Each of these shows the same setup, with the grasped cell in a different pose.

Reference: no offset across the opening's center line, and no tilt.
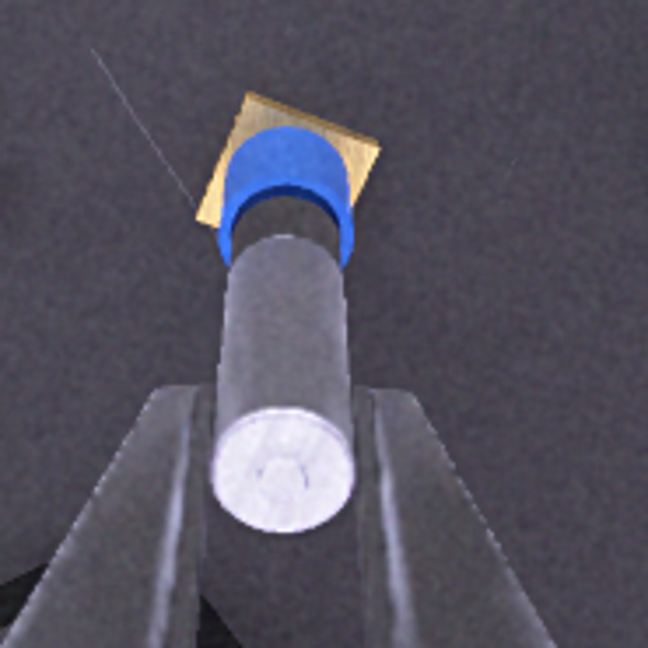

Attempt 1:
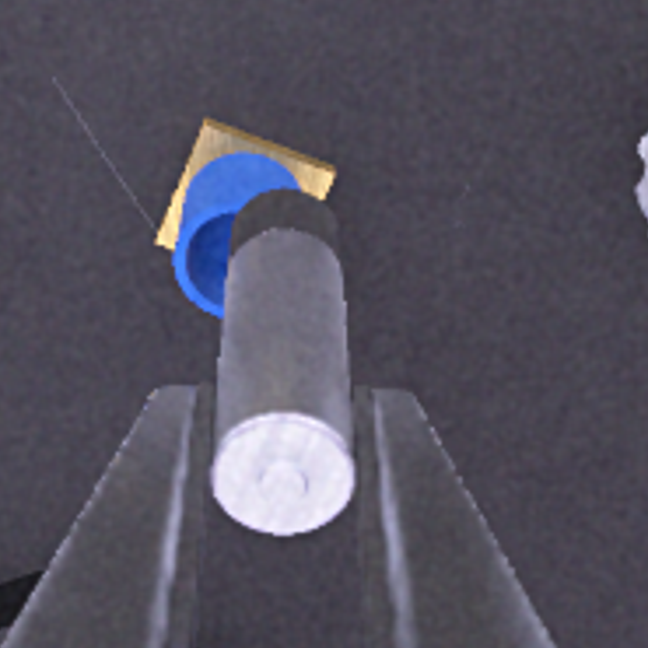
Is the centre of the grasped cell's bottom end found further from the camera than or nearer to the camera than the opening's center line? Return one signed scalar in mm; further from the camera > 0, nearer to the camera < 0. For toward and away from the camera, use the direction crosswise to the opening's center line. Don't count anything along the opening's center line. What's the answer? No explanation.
-6.5
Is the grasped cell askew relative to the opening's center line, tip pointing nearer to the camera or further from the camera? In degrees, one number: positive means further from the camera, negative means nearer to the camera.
-2
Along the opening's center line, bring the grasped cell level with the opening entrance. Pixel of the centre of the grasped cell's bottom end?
(285,220)
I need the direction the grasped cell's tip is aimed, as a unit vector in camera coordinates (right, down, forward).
[0.01, -0.39, 0.92]

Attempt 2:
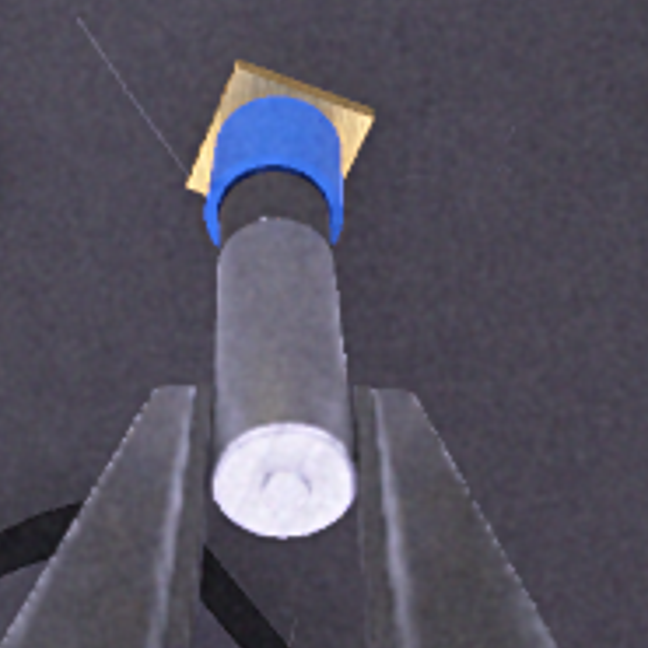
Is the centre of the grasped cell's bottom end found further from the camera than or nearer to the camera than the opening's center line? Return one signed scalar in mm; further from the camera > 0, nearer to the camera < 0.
+0.2
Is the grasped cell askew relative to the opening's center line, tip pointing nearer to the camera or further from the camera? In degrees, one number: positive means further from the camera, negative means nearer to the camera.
0
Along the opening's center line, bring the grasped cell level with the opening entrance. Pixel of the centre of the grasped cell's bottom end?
(274,216)
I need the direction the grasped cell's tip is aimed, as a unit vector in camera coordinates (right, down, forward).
[-0.02, -0.45, 0.89]

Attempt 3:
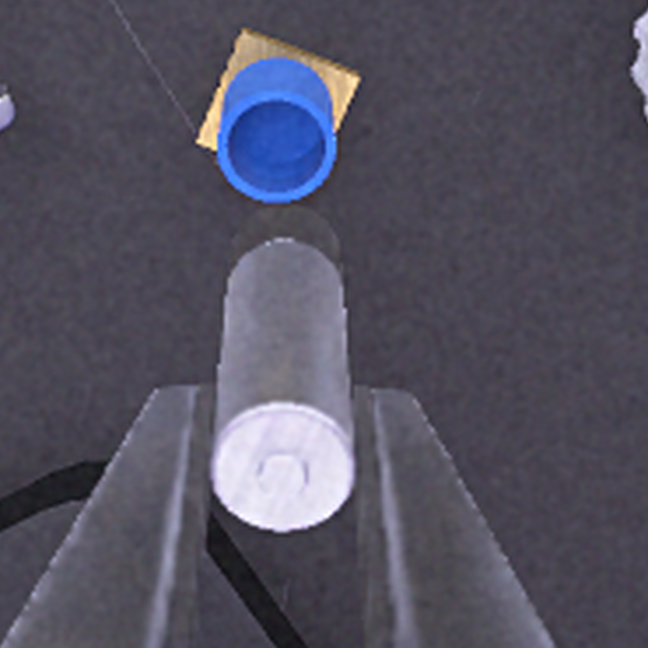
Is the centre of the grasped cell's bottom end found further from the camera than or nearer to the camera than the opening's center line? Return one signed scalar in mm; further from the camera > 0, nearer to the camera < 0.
+4.1
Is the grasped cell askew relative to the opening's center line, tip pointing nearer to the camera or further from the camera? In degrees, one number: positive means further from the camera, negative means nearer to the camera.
0
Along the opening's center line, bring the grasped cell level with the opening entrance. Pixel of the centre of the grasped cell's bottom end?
(286,172)
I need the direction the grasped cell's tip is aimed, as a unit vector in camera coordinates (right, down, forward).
[0.01, -0.33, 0.94]

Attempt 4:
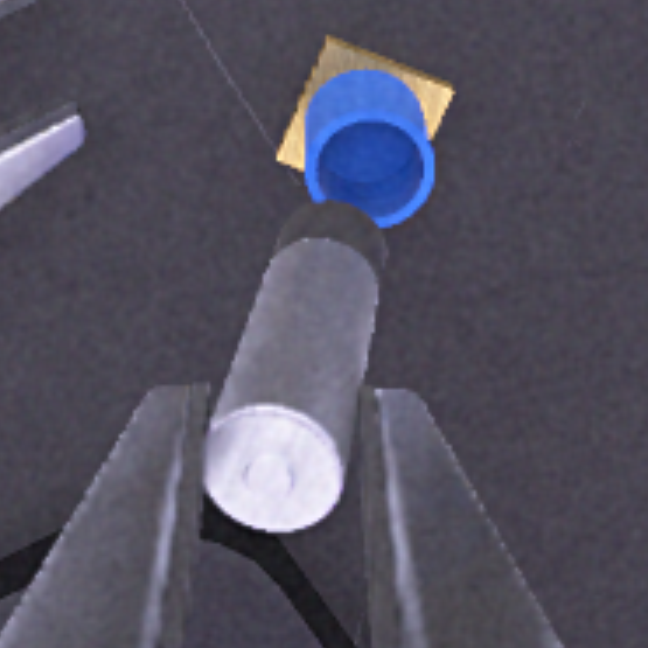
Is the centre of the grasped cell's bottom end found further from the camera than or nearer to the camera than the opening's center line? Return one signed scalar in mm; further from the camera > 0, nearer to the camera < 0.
+5.0
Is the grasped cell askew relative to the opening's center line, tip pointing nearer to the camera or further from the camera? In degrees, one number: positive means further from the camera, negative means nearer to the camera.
+1
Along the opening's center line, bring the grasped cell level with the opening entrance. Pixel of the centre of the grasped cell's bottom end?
(329,206)
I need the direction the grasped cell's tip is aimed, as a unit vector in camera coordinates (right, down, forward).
[0.16, -0.34, 0.93]

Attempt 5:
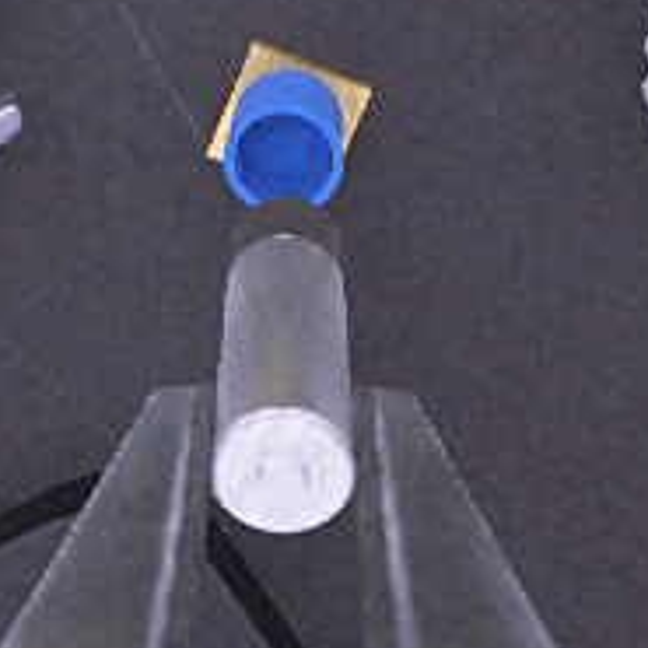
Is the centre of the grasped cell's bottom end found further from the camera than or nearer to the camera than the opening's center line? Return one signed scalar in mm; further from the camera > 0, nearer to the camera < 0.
+1.7
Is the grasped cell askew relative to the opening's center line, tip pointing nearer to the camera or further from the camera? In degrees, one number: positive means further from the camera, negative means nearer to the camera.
-2
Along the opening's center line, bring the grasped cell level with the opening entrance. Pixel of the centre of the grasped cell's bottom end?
(294,172)
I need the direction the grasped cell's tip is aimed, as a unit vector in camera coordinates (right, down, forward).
[0.01, -0.36, 0.93]
